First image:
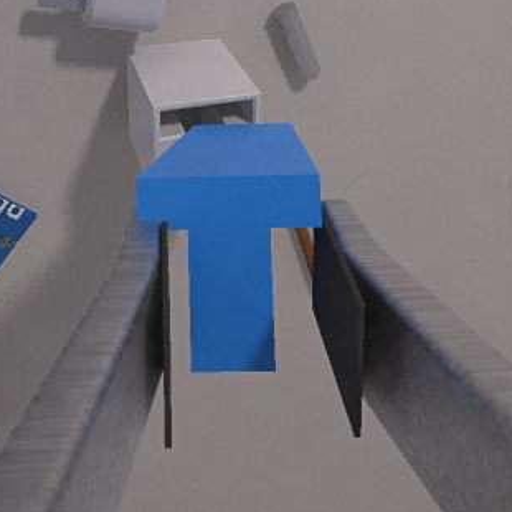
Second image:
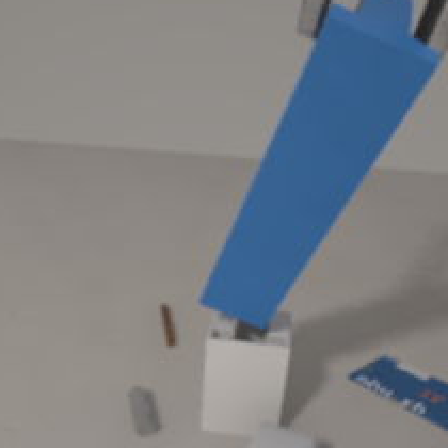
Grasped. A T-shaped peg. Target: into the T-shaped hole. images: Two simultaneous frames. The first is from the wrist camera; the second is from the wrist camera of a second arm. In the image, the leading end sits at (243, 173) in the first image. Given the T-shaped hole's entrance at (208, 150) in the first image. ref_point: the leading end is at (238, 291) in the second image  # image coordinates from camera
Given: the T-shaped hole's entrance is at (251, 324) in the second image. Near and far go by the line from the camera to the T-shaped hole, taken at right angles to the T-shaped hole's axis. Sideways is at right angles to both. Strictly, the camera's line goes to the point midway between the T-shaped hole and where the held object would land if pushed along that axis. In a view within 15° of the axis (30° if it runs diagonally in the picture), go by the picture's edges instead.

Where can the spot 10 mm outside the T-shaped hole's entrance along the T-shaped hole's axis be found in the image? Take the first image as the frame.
(215, 164)
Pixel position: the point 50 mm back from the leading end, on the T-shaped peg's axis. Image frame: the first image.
(240, 197)
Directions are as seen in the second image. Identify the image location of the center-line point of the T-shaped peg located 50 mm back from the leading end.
(278, 217)
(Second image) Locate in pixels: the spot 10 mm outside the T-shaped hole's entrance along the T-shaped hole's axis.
(253, 306)
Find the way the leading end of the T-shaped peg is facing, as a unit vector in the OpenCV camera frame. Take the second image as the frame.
[-0.26, 0.50, 0.83]
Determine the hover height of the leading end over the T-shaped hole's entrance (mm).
16.7 mm
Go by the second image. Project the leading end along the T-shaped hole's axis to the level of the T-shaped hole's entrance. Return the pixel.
(235, 321)
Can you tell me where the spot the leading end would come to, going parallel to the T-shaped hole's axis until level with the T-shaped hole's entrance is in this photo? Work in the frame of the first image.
(229, 149)
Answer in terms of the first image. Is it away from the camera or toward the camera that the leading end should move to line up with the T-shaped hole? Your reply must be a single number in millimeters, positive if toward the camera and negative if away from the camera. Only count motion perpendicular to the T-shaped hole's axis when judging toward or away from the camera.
4.5
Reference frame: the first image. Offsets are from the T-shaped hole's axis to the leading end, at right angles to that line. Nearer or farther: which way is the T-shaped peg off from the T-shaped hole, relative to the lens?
Farther
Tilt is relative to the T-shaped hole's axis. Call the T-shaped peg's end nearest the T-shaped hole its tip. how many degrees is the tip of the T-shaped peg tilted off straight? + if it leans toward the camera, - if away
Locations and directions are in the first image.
-29°
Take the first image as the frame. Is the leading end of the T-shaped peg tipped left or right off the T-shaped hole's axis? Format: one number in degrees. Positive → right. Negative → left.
5
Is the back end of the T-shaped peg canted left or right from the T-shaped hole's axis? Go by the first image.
left
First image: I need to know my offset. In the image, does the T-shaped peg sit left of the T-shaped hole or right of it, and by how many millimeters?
Right of it, 6.8 mm
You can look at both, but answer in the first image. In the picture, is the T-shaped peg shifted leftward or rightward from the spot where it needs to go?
It's shifted rightward.
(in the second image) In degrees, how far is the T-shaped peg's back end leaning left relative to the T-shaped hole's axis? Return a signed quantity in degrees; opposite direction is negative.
-16
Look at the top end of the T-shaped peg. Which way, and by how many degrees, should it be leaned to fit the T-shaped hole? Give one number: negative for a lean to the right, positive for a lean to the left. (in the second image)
+16°
